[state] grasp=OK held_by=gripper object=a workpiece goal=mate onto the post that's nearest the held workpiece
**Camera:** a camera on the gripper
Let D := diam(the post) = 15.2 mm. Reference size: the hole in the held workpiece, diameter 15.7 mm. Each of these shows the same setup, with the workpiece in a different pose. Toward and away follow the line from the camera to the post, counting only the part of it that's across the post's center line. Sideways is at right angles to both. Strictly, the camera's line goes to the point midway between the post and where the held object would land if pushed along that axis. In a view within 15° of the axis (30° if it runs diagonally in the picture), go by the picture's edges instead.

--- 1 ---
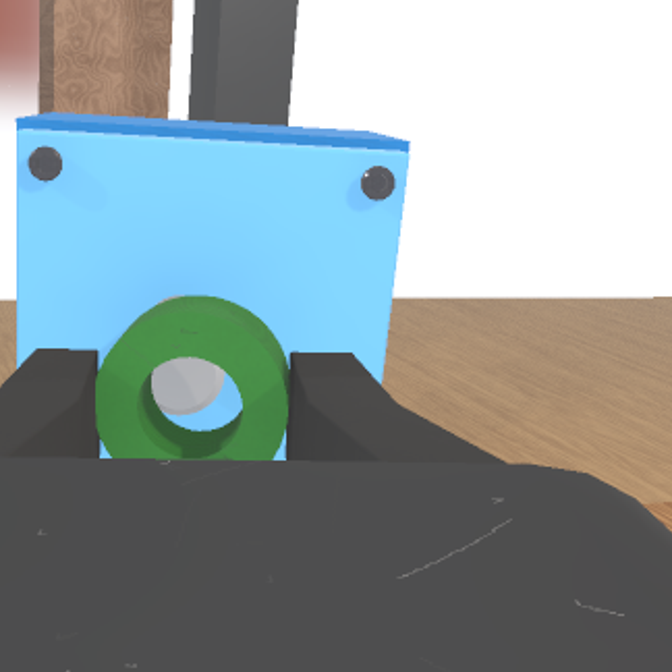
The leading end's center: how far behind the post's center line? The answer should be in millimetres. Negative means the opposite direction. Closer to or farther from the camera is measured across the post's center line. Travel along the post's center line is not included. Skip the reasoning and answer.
-0.3

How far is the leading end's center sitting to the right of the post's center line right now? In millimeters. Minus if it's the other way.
3.4

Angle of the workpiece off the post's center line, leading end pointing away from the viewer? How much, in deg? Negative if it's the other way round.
0
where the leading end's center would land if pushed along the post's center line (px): (199, 373)
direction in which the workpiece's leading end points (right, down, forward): [0.12, -0.31, 0.94]

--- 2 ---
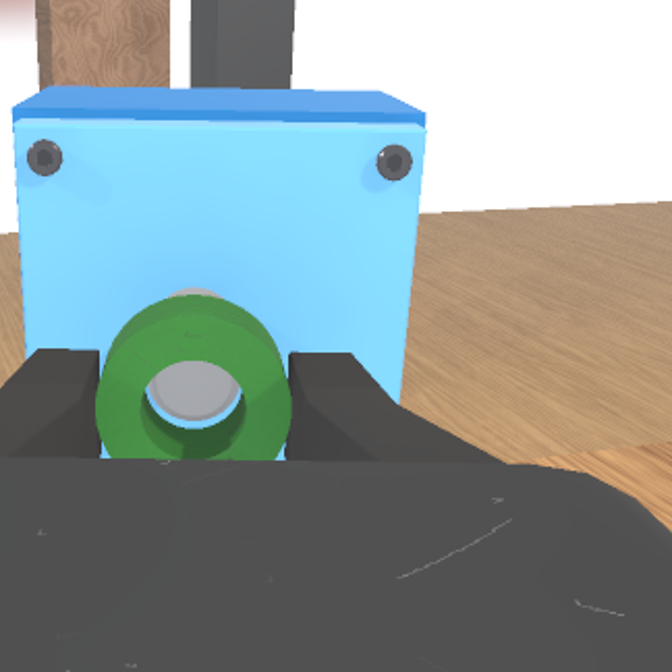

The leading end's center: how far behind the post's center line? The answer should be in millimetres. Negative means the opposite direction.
0.0

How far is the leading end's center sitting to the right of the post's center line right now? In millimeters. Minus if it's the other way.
0.0

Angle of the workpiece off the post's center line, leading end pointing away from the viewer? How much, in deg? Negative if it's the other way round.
2
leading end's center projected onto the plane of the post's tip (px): (193, 381)
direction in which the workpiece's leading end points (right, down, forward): [0.00, -0.36, 0.93]

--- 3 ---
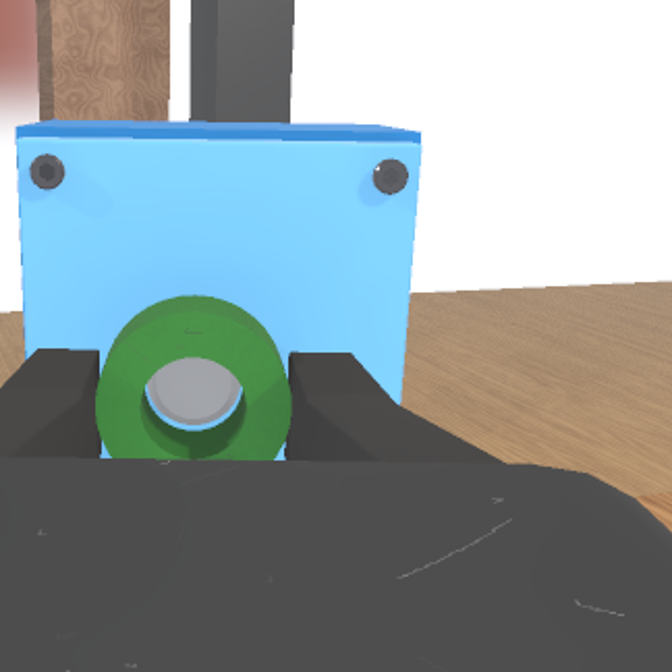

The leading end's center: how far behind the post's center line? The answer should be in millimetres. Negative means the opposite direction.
0.0

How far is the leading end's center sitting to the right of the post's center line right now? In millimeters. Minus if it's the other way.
0.0

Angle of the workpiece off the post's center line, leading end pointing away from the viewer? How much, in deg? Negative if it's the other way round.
0
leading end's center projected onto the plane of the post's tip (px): (193, 383)
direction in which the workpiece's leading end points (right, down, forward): [0.00, -0.32, 0.95]

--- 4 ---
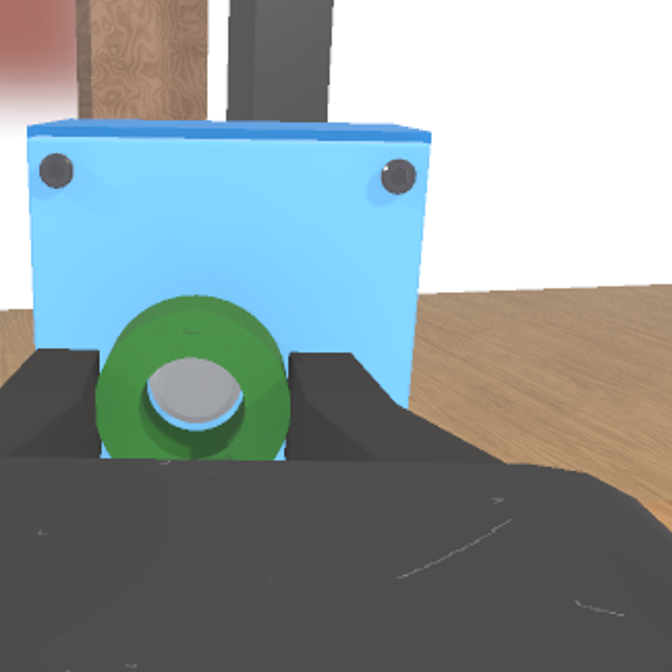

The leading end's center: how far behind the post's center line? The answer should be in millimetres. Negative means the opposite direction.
-0.1

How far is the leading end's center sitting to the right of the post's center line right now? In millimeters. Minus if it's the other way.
0.1

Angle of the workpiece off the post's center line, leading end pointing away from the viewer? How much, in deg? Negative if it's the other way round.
0
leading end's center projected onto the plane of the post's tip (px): (196, 381)
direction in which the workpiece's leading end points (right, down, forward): [0.04, -0.32, 0.95]

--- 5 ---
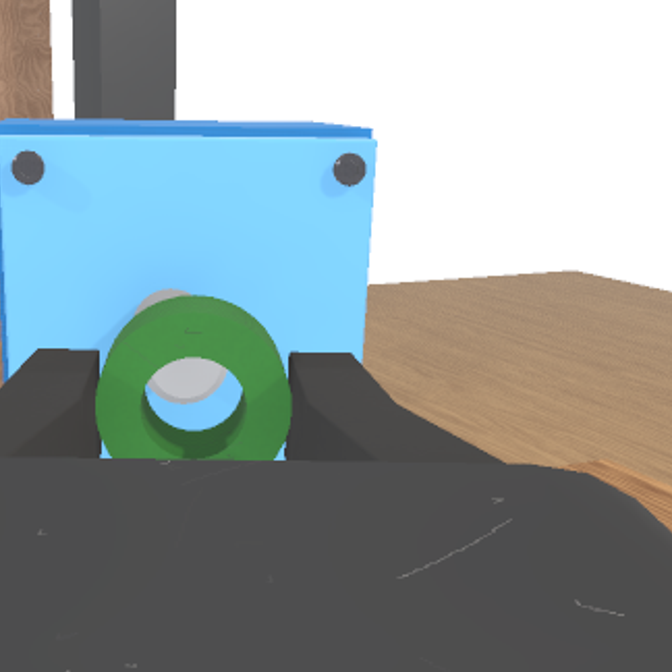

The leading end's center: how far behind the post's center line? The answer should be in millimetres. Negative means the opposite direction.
0.2

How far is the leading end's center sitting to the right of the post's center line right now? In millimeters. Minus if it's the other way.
-0.1
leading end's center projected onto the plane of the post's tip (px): (186, 365)
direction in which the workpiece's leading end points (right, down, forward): [0.00, -0.32, 0.95]

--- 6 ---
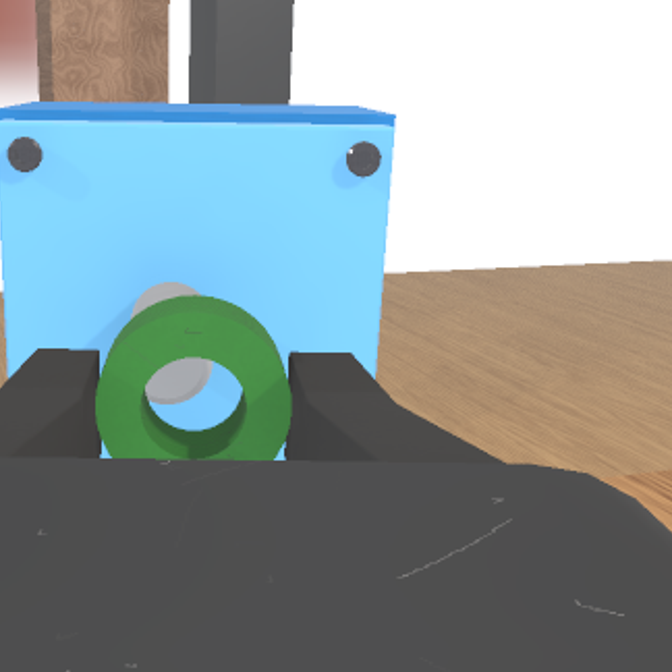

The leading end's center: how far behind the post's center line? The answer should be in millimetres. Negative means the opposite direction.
1.8

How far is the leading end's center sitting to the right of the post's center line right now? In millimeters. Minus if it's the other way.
4.6

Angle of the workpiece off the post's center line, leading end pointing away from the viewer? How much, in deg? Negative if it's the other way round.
1
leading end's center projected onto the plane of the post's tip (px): (193, 375)
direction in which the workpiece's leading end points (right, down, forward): [0.00, -0.32, 0.95]

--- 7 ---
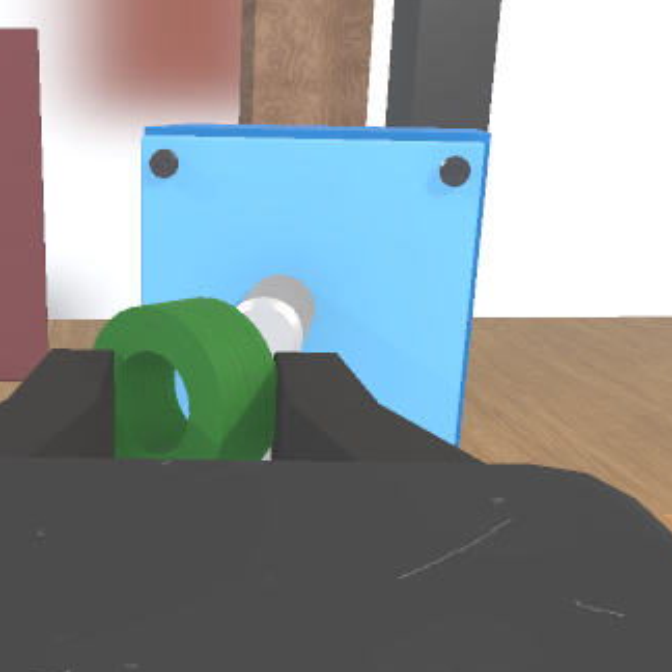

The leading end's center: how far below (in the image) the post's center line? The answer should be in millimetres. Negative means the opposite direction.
-0.1

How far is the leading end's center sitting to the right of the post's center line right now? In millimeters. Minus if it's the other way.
-3.2

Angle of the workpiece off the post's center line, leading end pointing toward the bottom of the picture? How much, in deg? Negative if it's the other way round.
2
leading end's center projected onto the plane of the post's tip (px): (246, 336)
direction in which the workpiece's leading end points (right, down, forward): [0.68, -0.19, 0.71]

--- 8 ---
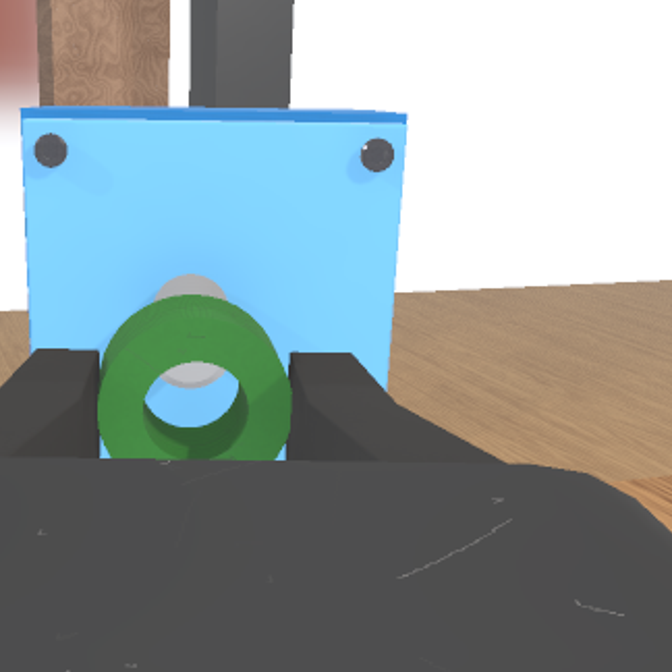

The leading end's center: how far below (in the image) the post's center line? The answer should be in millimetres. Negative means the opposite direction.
2.7

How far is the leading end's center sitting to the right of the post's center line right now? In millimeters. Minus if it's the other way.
0.1

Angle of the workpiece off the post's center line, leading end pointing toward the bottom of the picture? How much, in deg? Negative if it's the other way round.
-4
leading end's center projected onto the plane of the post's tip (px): (190, 364)
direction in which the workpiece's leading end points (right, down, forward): [-0.07, -0.38, 0.92]
